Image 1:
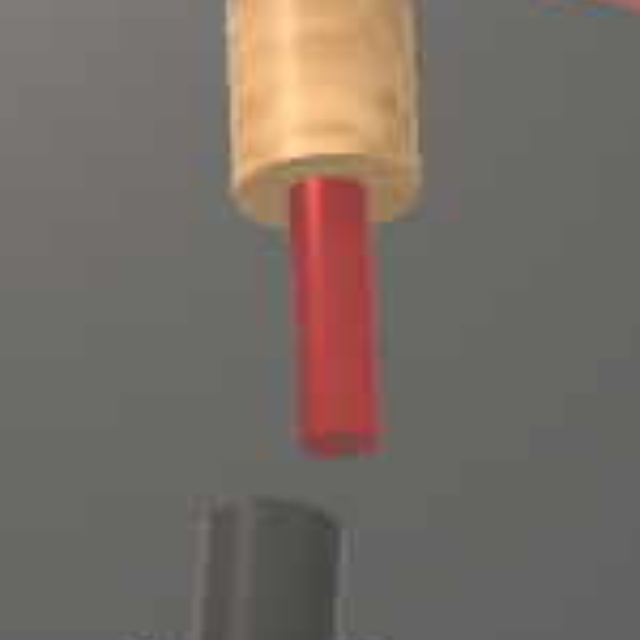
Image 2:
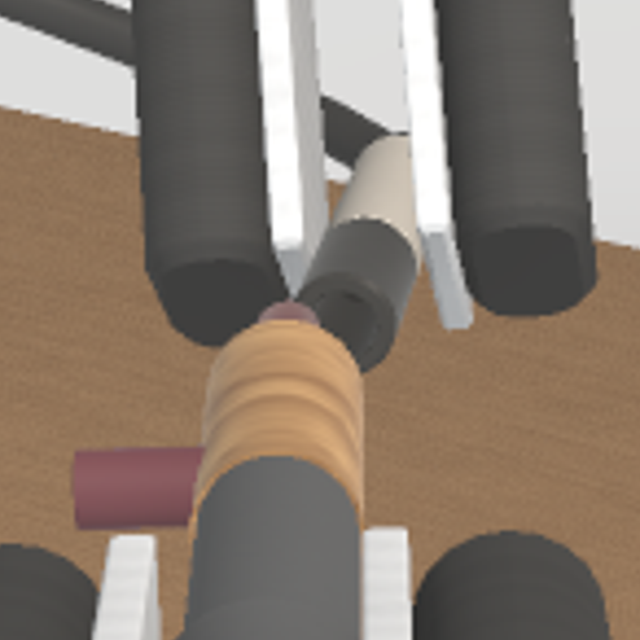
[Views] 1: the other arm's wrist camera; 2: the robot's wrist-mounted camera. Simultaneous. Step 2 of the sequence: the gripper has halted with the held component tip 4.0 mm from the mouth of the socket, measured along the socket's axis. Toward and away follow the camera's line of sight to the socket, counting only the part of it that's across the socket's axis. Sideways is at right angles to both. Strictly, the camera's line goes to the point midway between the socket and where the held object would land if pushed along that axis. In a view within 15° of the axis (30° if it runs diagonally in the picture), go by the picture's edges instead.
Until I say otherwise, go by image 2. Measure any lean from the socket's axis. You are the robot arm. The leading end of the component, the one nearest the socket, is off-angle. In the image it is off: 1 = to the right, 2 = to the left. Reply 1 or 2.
2

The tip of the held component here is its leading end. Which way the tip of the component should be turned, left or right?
It should be turned to the right.

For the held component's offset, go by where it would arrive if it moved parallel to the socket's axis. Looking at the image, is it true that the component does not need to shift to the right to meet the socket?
No
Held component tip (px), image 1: (339, 444)
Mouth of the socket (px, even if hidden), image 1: (275, 518)
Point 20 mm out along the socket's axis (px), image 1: (299, 170)
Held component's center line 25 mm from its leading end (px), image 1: (318, 17)
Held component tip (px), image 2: (288, 330)
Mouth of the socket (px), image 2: (341, 326)
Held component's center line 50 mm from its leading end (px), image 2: (274, 584)
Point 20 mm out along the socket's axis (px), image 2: (307, 411)
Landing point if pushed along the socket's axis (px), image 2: (295, 315)
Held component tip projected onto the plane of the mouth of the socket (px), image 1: (334, 515)
